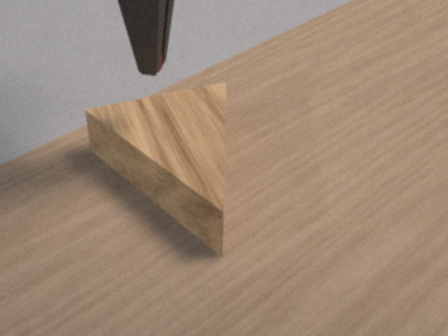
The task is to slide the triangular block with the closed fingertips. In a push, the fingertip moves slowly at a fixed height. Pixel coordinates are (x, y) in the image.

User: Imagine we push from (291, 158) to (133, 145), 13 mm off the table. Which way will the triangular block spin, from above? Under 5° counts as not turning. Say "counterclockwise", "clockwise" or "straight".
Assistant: clockwise
